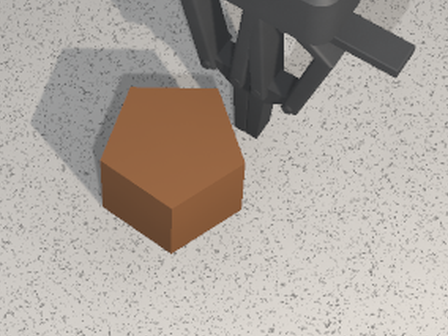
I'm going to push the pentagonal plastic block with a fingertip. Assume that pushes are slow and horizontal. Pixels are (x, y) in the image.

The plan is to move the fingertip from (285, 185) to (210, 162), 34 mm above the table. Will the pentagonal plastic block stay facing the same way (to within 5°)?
Yes
